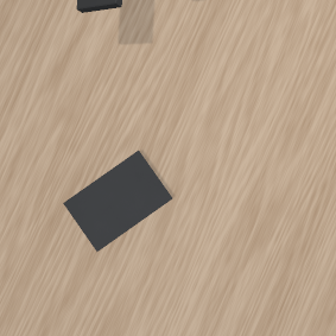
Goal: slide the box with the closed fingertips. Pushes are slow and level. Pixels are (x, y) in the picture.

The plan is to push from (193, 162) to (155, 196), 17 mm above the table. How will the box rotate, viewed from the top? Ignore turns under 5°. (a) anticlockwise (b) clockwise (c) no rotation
b
